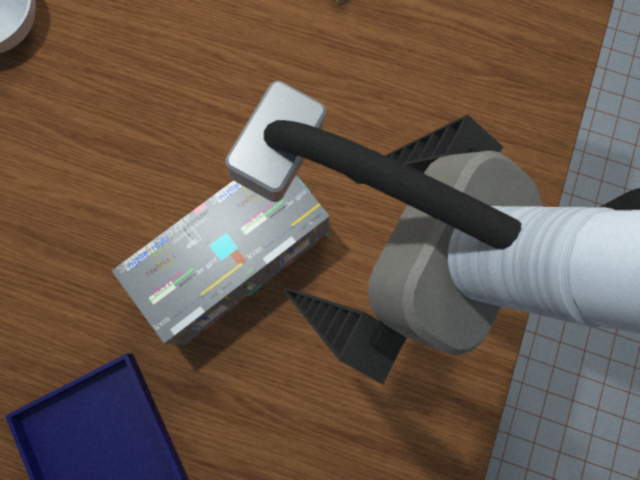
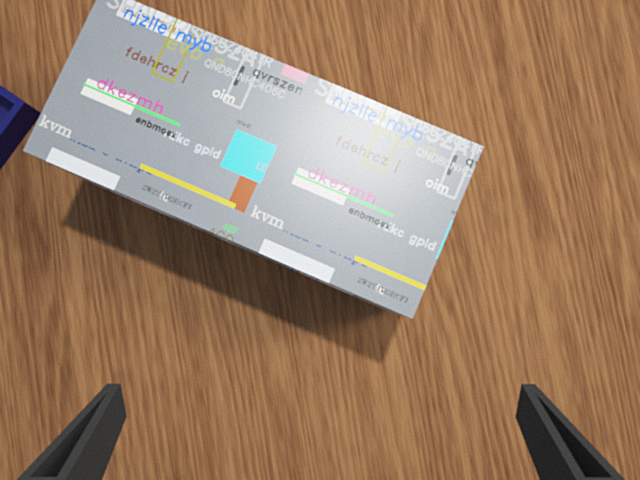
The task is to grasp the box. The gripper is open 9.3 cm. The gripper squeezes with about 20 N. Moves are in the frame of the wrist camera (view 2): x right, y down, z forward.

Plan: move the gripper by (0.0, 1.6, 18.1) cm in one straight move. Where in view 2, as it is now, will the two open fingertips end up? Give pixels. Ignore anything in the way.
(237, 337) and (404, 337)

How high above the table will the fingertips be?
1.5 cm

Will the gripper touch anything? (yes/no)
no

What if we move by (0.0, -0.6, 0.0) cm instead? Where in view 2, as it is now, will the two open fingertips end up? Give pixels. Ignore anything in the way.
(123, 374) and (518, 374)

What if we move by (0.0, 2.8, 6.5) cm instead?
(187, 426) and (453, 426)

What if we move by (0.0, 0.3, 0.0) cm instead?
(123, 411) and (518, 412)

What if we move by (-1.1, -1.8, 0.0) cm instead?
(77, 324) and (471, 324)

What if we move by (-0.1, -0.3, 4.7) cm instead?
(170, 349) and (462, 349)

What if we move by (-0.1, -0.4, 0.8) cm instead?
(131, 375) and (502, 376)
